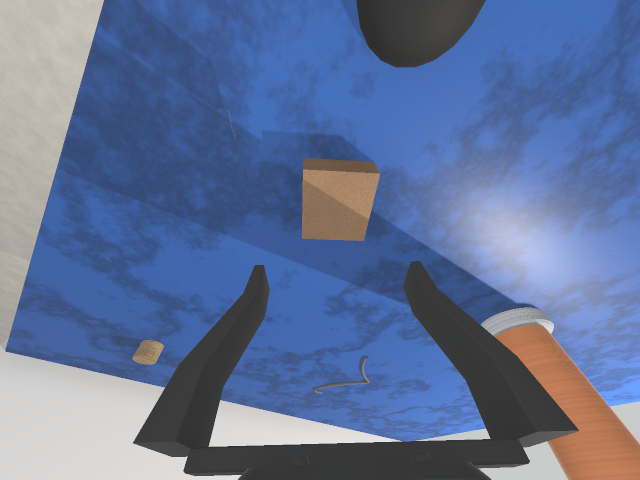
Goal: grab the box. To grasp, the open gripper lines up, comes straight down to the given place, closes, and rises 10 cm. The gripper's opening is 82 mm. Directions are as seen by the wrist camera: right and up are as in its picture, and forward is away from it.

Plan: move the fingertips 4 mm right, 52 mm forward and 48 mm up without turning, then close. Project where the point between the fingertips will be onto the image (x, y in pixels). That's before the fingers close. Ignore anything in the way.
(337, 207)

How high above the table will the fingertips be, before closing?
16 mm

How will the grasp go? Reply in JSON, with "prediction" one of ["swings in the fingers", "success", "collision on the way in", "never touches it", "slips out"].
{"prediction": "success"}

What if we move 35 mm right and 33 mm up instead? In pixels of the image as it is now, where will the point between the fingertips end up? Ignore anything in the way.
(396, 220)

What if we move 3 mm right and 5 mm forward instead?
(341, 275)

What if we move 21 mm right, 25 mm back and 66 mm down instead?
(385, 422)

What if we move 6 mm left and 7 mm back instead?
(327, 278)

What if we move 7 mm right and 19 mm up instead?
(348, 244)

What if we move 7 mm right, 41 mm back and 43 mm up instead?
(360, 187)

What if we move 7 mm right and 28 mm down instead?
(349, 323)

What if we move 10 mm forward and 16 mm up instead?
(335, 248)
